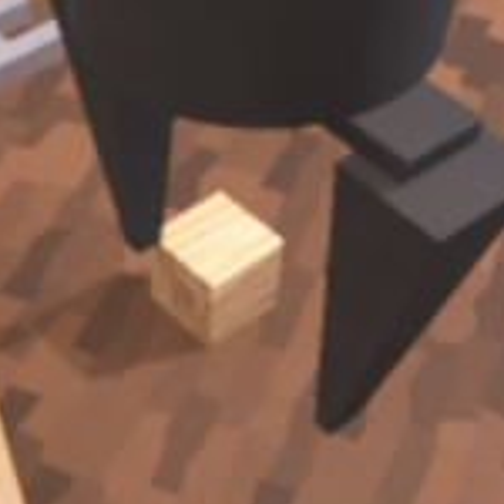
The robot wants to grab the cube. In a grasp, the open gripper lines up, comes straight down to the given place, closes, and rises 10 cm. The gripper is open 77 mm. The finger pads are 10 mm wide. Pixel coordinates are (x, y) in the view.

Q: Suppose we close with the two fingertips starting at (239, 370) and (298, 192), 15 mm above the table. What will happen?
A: It slips out as the fingers close.
